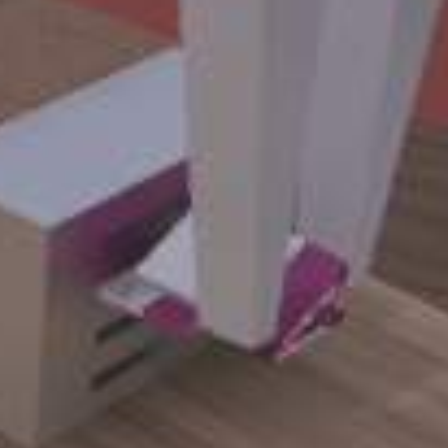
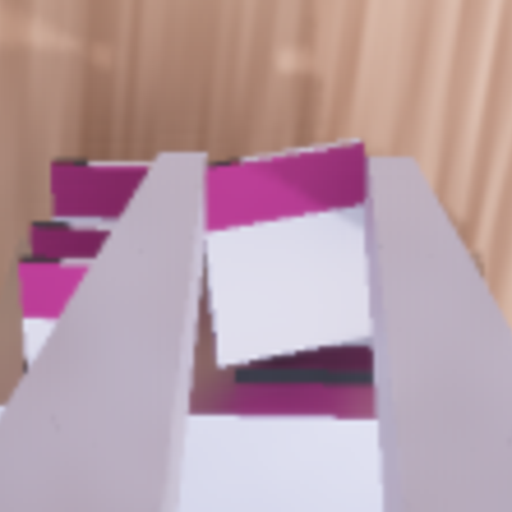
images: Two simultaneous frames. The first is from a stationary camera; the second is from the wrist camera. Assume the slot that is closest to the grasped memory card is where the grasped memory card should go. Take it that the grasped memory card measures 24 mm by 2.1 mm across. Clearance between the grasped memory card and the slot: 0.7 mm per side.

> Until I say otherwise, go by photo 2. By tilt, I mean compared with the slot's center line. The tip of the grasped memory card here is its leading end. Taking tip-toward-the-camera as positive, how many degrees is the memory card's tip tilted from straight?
4 degrees

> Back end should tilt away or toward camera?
toward

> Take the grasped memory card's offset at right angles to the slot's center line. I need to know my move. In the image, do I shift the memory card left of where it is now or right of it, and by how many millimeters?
Right of it, 3.8 mm

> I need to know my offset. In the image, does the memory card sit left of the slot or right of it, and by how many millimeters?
Left of it, 3.8 mm

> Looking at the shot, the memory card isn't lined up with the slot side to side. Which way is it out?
Left

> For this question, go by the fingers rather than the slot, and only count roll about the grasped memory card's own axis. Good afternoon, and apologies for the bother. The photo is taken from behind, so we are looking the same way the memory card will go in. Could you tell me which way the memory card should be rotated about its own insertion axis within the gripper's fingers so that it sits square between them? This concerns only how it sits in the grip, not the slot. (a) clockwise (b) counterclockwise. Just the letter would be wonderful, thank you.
a

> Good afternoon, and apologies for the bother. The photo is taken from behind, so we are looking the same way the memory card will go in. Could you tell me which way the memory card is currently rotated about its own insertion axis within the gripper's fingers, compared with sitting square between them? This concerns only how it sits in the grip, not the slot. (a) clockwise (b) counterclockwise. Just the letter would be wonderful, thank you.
b

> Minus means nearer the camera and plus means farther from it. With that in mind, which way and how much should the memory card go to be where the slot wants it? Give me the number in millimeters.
-2.6 mm

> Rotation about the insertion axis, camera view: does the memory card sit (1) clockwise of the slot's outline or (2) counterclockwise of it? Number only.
2

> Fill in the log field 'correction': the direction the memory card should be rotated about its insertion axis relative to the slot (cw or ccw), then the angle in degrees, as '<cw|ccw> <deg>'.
cw 16

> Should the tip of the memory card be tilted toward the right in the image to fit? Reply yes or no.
no

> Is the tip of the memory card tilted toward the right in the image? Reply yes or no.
yes

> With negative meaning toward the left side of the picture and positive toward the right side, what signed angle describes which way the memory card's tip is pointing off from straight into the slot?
+5°
